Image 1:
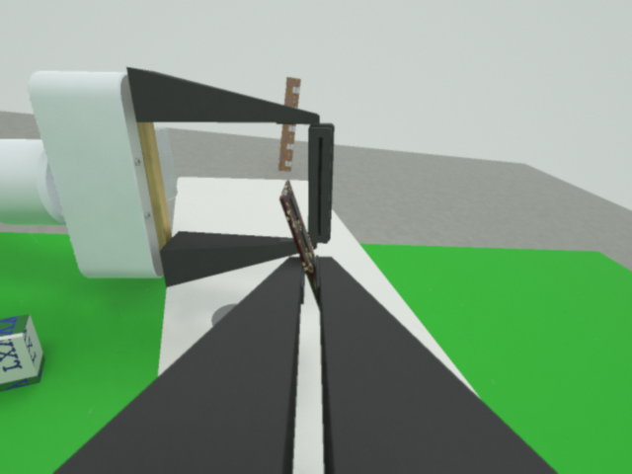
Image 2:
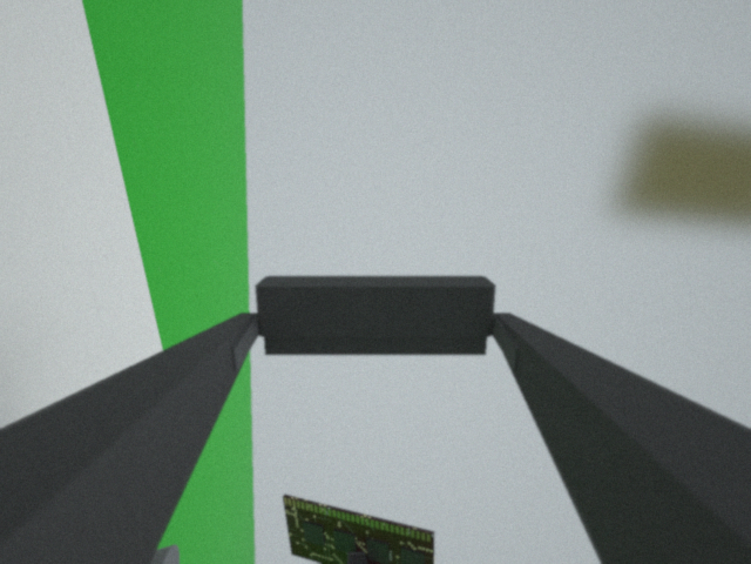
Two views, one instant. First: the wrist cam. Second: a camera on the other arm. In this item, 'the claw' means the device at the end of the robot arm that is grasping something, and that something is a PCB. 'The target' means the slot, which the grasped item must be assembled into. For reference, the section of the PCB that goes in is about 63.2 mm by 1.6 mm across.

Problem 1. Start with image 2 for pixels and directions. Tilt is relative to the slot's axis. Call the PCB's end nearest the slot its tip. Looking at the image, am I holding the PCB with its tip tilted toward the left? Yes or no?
Yes
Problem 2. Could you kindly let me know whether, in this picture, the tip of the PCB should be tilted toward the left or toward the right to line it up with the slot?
The tip should be tilted toward the right.
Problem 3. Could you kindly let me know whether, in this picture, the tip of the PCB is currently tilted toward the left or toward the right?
The tip is tilted toward the left.
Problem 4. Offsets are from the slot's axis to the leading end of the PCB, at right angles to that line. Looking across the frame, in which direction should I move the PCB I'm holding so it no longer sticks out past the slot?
To the right.
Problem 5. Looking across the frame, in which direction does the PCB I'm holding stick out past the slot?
To the left.
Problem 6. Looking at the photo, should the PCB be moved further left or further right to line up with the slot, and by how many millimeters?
Further right, 8 mm
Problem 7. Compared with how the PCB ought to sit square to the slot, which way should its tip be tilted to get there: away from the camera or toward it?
Away from the camera
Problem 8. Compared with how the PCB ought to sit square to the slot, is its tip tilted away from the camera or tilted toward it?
Toward it
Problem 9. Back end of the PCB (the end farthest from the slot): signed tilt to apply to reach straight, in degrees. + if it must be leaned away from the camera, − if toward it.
-4°
